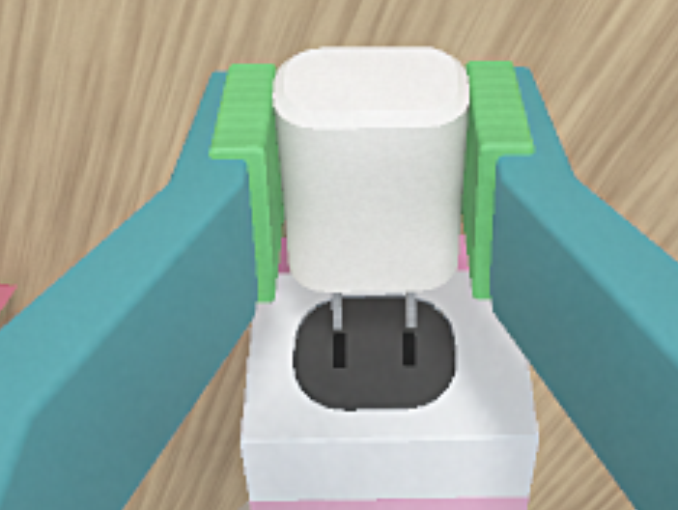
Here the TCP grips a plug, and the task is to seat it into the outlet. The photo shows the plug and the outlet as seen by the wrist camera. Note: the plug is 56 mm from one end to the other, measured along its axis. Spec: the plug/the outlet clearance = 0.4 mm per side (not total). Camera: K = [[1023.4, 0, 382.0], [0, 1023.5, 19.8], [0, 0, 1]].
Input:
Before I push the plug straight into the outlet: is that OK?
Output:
Yes. It's lined up and straight, so slide it straight in.
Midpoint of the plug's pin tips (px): [374, 313]
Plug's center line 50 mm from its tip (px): [371, 109]
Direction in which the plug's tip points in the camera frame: [0.00, 0.78, 0.63]
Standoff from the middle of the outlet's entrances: 11 mm
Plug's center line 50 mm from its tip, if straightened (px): [371, 109]
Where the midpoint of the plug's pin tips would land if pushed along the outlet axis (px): [374, 349]
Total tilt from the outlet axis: 0°
